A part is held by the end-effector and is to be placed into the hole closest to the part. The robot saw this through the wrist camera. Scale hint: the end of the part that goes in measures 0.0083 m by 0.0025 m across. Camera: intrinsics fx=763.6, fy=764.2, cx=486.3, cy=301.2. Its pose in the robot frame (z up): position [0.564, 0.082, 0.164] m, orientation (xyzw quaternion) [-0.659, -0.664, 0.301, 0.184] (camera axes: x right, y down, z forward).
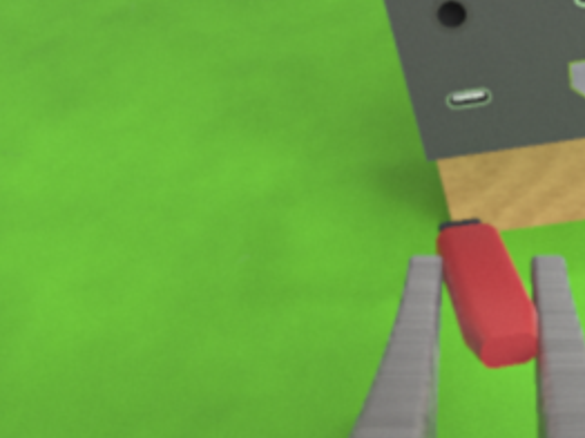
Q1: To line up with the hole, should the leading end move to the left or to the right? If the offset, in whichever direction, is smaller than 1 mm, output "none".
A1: right
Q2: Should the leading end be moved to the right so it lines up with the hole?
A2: yes
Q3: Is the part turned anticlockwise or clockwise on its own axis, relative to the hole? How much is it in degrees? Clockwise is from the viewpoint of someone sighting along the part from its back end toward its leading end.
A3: clockwise, 9 deg
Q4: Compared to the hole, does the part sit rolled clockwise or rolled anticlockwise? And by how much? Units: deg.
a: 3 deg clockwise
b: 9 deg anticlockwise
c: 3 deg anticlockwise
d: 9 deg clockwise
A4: d
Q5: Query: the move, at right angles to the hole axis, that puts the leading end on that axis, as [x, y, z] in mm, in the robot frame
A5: [-0.2, 2.4, -1.0]
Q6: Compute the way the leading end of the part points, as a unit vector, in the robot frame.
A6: [-0.93, -0.31, -0.21]
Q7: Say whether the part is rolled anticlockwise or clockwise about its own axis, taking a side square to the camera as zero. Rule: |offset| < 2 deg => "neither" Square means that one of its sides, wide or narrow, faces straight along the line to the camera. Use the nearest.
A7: clockwise
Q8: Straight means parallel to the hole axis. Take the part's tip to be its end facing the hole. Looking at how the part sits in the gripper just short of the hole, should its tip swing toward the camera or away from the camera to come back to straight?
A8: Its tip should swing 14° toward the camera.
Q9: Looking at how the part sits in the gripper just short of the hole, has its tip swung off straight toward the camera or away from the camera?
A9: Its tip has swung 14° away from the camera.
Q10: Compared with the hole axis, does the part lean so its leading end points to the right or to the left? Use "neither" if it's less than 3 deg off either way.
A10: left
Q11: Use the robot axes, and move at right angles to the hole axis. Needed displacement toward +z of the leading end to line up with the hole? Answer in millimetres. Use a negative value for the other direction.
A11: -1.0
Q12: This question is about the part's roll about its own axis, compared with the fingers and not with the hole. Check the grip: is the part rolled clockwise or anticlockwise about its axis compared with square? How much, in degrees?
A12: anticlockwise, 1 deg
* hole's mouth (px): [468, 98]
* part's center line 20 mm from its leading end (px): [482, 283]
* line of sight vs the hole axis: 34 deg
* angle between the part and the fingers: 18 deg
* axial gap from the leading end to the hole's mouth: 40.9 mm
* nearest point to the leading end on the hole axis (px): [473, 227]
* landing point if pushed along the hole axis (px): [457, 96]
